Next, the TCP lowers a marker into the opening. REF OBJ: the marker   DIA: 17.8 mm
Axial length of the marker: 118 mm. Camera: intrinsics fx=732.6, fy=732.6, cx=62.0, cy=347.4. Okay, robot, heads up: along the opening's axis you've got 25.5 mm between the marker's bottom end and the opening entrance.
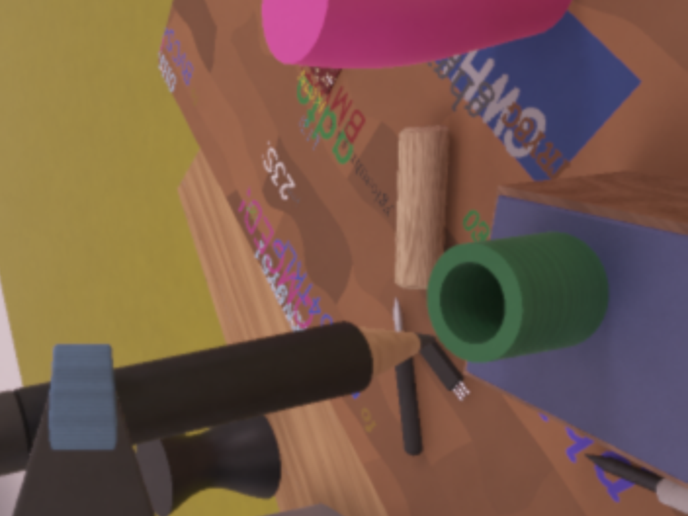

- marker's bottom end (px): (433, 338)
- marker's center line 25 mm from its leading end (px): (346, 357)
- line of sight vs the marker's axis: 51°
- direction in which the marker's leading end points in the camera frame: [0.96, -0.19, 0.22]
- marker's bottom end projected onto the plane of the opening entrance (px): (516, 324)

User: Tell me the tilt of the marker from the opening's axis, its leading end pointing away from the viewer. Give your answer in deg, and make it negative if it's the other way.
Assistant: -1

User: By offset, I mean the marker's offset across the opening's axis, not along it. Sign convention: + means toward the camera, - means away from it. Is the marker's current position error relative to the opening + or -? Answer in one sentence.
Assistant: The error is +.

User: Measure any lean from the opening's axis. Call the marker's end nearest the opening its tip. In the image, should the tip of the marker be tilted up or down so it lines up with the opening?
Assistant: down

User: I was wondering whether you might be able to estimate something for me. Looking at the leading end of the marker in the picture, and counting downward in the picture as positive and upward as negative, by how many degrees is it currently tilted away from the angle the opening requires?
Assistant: -2°
